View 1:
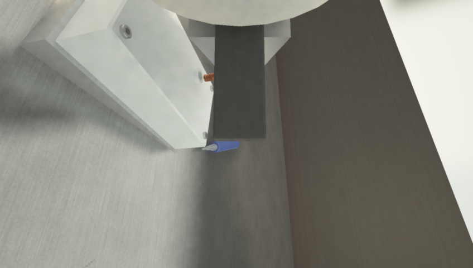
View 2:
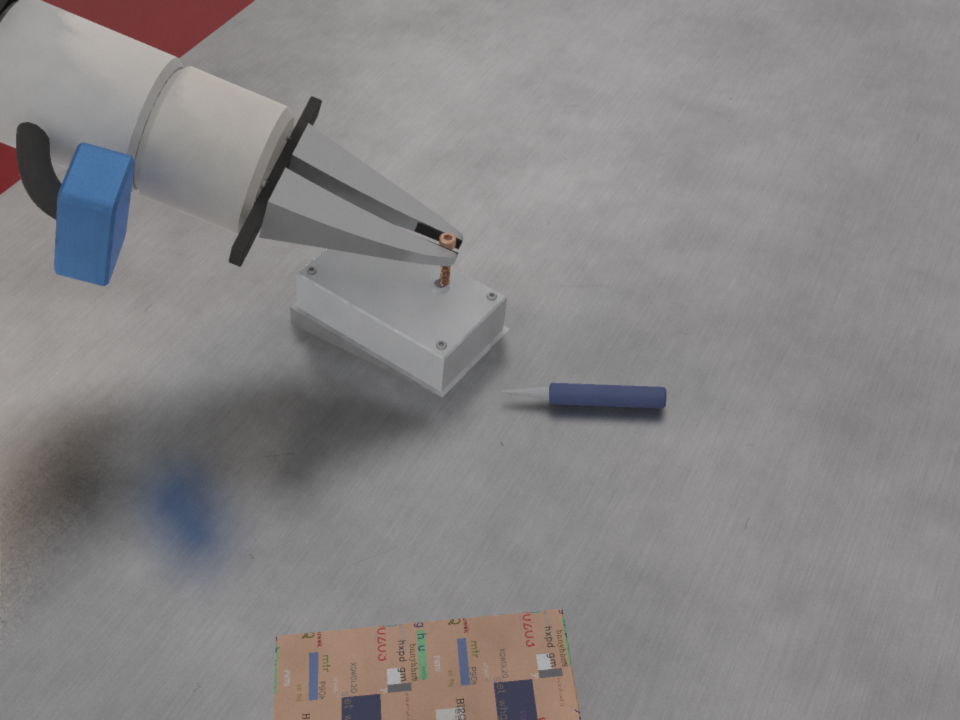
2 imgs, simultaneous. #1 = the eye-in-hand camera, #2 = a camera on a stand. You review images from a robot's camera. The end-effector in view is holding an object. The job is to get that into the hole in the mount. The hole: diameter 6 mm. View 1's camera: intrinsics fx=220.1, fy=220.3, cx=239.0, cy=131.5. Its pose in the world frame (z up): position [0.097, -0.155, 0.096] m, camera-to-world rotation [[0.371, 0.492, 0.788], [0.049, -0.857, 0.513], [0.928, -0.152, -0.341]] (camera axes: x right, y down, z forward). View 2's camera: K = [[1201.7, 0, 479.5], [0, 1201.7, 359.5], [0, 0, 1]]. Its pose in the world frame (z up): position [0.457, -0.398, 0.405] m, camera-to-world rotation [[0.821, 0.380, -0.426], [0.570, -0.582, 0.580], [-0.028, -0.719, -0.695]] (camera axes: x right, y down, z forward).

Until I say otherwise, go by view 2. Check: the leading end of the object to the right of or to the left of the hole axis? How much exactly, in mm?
right, 1.9 mm
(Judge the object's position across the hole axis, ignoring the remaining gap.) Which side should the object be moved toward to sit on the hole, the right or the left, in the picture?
left
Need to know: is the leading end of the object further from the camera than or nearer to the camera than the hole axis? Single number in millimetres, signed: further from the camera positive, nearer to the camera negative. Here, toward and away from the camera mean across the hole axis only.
-1.6
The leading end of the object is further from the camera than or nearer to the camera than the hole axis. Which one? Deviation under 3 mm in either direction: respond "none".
none
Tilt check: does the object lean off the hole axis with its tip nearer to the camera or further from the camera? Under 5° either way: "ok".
ok
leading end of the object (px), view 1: (204, 78)
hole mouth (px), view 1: (200, 75)
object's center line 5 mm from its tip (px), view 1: (211, 77)
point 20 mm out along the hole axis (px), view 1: (229, 70)
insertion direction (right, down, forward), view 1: [-0.97, 0.09, 0.24]
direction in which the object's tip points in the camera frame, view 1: [-0.97, 0.09, 0.24]
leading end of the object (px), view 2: (444, 282)
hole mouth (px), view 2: (440, 283)
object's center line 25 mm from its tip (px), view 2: (447, 244)
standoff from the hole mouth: 2.2 mm
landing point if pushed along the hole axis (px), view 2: (444, 286)
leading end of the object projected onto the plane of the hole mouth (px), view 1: (201, 78)
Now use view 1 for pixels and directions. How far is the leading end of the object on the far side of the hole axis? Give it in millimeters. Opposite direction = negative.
1.4
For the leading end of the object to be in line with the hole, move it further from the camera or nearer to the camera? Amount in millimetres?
nearer, 1.4 mm
